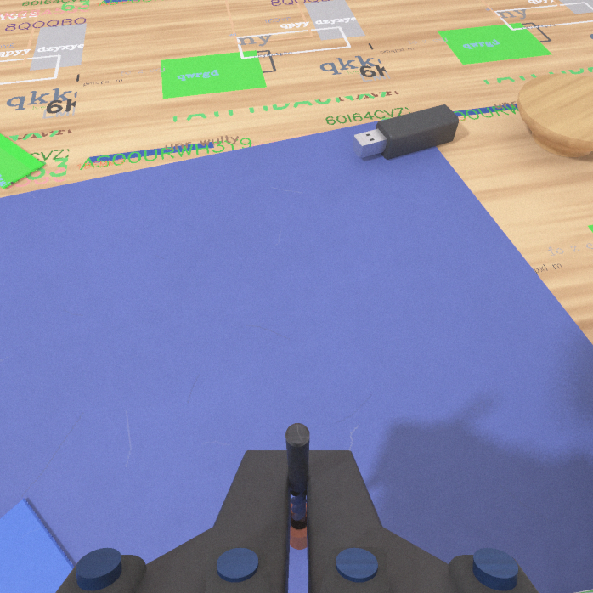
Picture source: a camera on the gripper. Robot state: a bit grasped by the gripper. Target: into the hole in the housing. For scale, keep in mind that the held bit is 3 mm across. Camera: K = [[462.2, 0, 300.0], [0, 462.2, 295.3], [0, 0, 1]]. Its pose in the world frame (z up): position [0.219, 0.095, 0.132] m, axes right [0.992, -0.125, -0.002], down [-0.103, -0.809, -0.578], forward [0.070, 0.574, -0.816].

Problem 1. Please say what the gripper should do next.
It's lined up and straight, so slide it straight in.

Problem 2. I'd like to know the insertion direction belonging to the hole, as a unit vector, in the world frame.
[0.00, 0.00, -1.00]

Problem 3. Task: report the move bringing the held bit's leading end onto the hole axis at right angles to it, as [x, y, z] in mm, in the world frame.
[0.0, -0.2, 0.0]

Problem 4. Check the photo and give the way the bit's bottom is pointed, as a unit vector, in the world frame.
[0.00, 0.00, -1.00]

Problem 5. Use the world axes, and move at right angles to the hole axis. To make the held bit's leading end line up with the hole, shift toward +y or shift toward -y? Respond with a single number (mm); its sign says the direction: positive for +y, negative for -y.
-0.2

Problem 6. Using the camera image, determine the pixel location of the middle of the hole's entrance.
(299, 519)

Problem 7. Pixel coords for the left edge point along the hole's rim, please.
(289, 519)

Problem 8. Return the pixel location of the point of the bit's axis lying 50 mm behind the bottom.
(297, 444)

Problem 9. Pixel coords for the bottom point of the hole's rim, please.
(299, 529)

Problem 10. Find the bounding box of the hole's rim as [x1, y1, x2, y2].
[289, 508, 308, 529]

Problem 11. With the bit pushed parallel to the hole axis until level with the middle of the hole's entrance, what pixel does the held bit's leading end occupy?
(298, 517)

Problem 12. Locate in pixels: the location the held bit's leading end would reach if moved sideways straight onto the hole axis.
(299, 518)
